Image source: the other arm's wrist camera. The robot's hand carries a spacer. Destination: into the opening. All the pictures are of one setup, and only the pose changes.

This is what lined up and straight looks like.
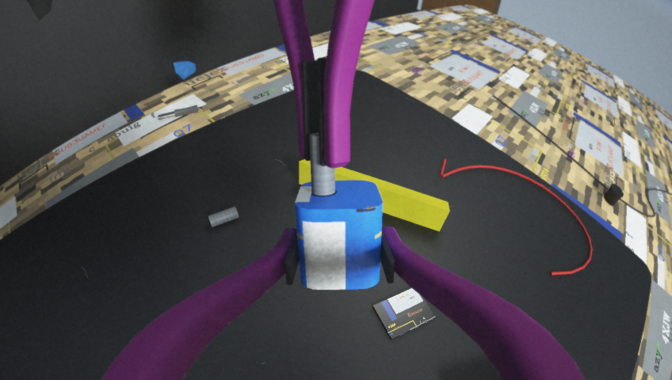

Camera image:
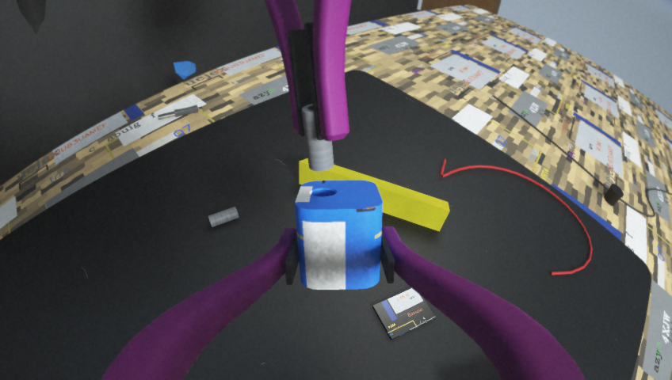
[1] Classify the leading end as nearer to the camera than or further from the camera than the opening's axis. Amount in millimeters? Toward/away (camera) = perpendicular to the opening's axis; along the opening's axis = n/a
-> 3 mm nearer
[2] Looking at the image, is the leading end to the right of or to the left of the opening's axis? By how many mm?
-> 0 mm
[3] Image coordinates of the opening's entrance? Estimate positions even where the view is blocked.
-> [323, 192]
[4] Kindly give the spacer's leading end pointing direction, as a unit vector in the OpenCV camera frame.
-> [0.07, 0.83, 0.55]

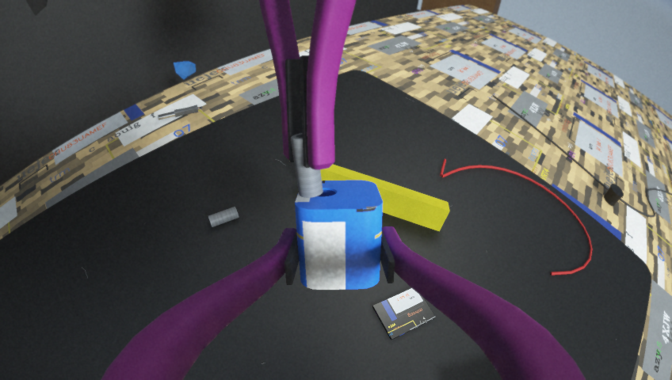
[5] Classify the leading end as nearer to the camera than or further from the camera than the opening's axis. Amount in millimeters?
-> 2 mm nearer
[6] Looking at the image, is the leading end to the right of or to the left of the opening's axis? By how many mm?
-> 4 mm left
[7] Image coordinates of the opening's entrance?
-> [323, 192]
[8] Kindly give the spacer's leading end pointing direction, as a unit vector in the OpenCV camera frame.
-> [0.10, 0.91, 0.40]

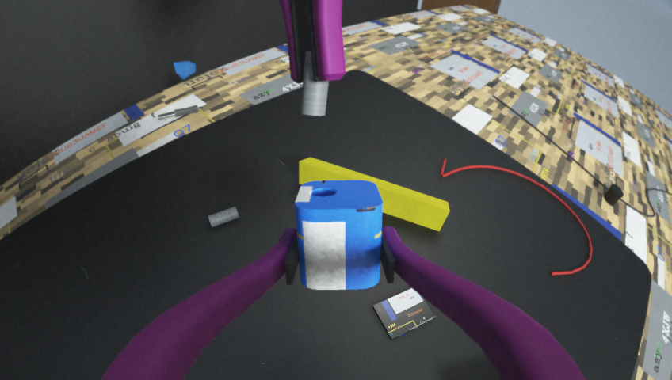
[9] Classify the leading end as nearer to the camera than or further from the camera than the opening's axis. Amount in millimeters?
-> 2 mm nearer
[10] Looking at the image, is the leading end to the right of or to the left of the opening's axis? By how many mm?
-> 3 mm left
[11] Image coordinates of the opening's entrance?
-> [323, 192]
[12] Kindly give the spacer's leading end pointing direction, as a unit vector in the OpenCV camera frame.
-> [-0.11, 0.93, 0.35]

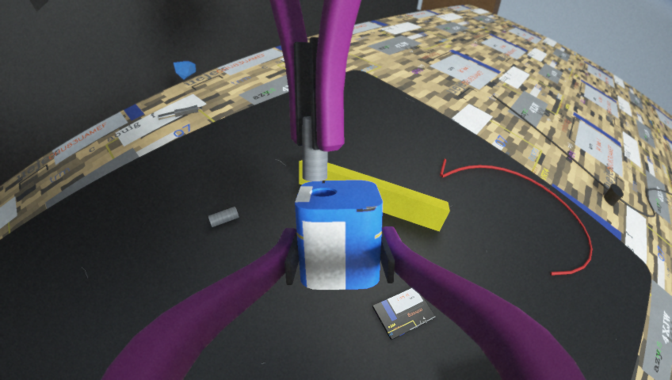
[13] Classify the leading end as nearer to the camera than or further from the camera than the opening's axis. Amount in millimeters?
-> 3 mm nearer
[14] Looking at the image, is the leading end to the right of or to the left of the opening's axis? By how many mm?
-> 3 mm left
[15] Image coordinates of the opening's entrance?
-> [323, 192]
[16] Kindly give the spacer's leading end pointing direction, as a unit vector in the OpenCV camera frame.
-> [-0.03, 0.94, 0.33]
